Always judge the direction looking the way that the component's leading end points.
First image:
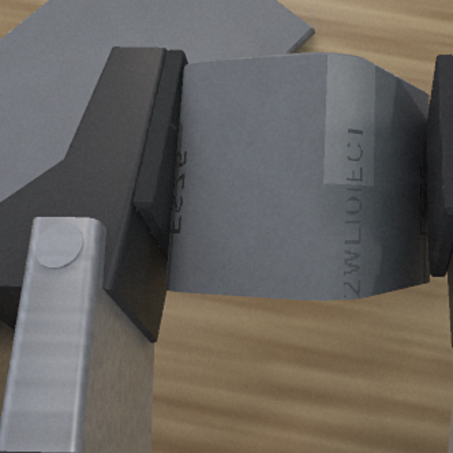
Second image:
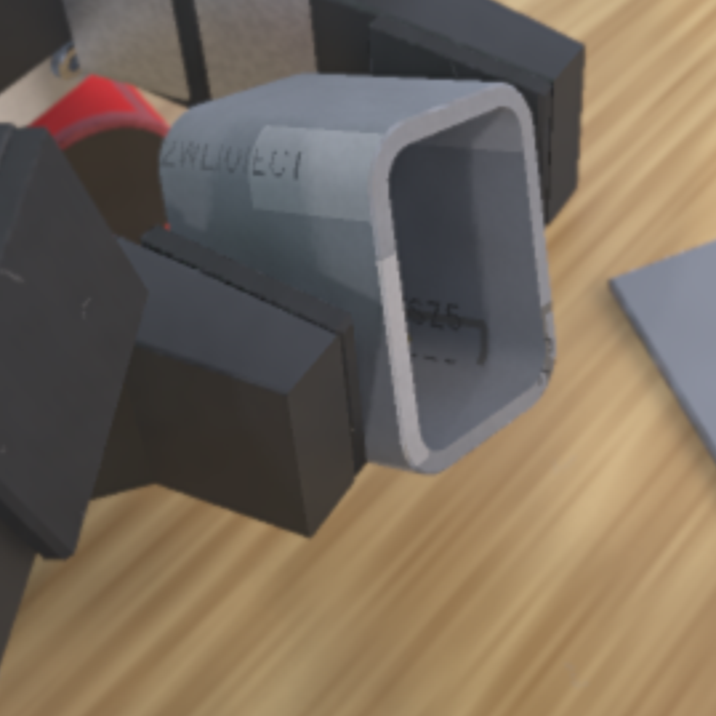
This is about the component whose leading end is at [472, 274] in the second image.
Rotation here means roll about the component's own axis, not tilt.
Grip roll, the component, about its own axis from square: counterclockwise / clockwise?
Counterclockwise
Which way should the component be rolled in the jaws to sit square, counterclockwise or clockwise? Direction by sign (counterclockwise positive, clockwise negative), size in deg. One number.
-21.8
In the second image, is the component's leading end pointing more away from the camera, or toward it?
Toward
